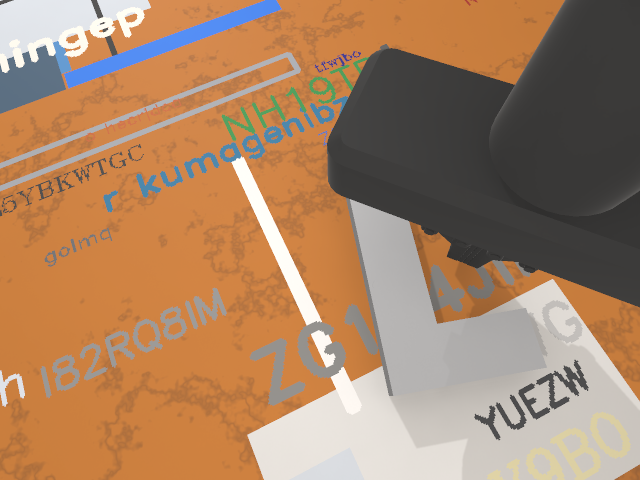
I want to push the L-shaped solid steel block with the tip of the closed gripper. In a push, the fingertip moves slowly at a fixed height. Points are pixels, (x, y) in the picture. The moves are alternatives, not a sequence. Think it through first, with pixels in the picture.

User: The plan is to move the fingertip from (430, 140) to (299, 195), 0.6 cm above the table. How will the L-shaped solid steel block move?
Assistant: Center of mass: (407, 270)
Looking along the push, its line passes 6.2 cm right of the center of mass.
Pushing on the right turns it counterclockwise.
Answer: It slides, and turns counterclockwise by about 35° (seen from above).

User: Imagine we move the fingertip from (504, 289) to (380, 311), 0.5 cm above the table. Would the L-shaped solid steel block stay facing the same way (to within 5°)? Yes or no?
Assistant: Center of mass: (407, 270)
Looking along the push, its line passes 1.7 cm left of the center of mass.
Pushing on the left turns it clockwise.
Answer: No

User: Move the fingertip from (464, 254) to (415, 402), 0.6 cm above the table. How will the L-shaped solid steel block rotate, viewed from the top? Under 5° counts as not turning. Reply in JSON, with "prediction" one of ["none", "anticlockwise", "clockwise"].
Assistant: Center of mass: (407, 270)
Looking along the push, its line passes 2.4 cm left of the center of mass.
Pushing on the left turns it clockwise.
Answer: {"prediction": "clockwise"}

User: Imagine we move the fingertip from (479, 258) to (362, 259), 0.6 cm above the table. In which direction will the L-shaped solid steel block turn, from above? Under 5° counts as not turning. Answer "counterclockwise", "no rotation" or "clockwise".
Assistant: Center of mass: (407, 270)
Looking along the push, its line passes 0.6 cm right of the center of mass.
Pushing on the right turns it counterclockwise.
Answer: counterclockwise

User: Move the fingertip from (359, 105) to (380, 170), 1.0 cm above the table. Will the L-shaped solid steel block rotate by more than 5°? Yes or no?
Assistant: Center of mass: (407, 270)
Looking along the push, its line passes 0.1 cm left of the center of mass.
That leaves almost no lever to turn it.
Answer: No
